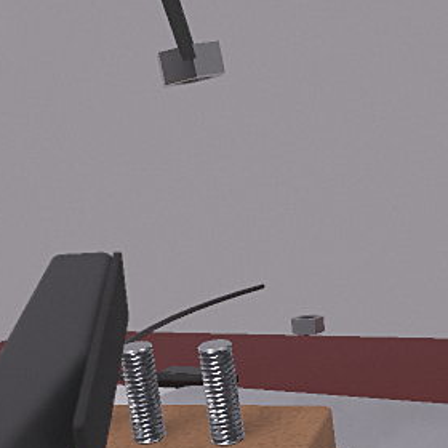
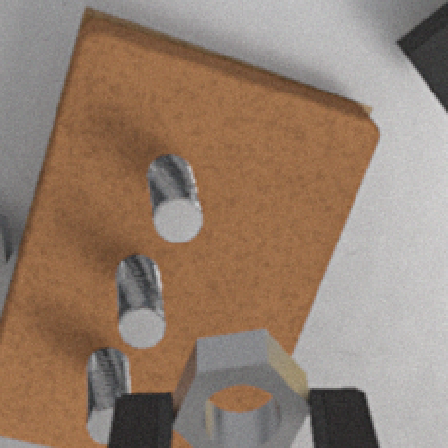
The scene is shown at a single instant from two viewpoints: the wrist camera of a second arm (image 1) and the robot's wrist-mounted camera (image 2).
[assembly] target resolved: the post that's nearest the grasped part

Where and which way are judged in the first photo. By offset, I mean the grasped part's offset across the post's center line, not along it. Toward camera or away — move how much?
4.6 mm away from the camera.
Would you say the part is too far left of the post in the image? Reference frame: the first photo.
No
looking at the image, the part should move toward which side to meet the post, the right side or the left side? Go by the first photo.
the left side
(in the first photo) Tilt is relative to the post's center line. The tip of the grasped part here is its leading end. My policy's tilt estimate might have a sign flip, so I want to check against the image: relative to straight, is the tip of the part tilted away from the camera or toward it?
The tip is tilted toward the camera.
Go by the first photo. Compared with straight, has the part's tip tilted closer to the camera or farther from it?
Closer to the camera.
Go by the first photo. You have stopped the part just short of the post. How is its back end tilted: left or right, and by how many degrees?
Left, 4°
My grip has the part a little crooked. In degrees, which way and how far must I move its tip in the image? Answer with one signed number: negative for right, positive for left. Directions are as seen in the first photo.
4°
